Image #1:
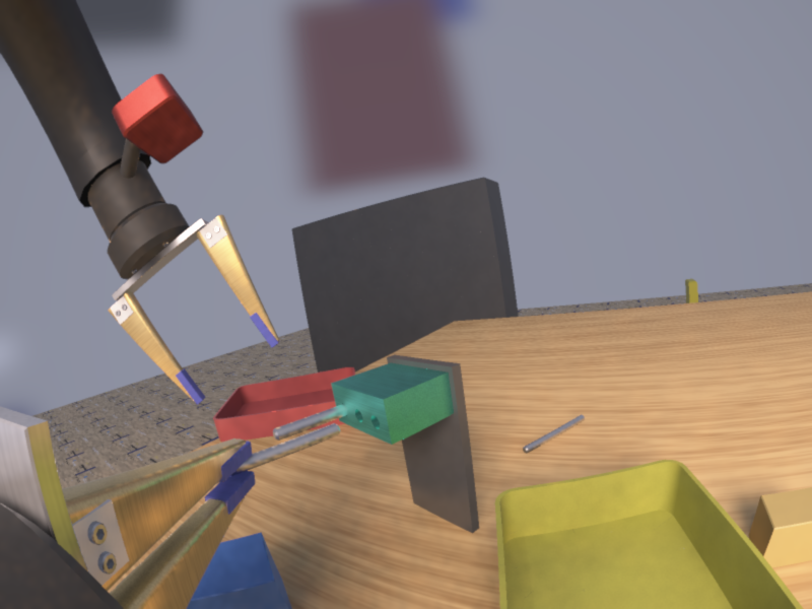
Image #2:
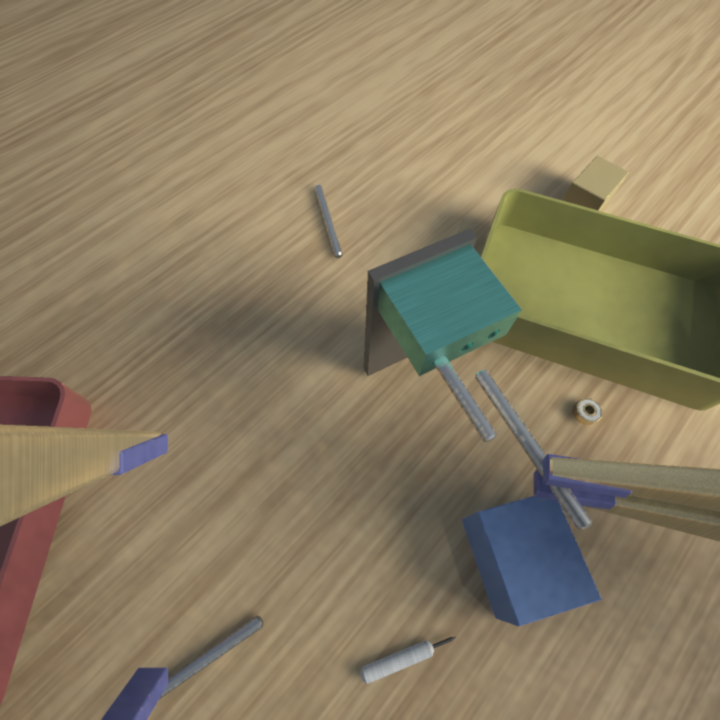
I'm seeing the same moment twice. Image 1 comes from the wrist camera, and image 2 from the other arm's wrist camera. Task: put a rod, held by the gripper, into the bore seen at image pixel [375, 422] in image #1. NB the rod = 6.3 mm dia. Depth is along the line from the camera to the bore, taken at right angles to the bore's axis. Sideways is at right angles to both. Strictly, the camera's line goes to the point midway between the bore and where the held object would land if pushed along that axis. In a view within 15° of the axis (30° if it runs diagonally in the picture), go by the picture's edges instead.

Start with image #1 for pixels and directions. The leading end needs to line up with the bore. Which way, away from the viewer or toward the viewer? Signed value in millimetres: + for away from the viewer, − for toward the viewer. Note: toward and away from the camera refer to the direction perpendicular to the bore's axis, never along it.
-14.8

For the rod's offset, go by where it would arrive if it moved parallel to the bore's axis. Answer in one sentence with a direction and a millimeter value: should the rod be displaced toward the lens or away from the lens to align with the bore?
It should be displaced 14.8 mm toward the lens.

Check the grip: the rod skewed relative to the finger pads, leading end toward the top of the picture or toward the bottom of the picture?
Up
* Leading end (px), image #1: [338, 428]
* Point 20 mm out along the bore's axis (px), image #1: [338, 437]
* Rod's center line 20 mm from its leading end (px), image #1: [301, 442]
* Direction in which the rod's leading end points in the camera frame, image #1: [0.76, -0.19, 0.62]
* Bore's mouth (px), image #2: [493, 334]
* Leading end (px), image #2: [479, 372]
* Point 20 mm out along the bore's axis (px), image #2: [519, 369]
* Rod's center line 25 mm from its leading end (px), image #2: [513, 420]
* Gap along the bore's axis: 12.4 mm
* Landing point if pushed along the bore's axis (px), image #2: [464, 350]
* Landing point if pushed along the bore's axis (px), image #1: [359, 420]
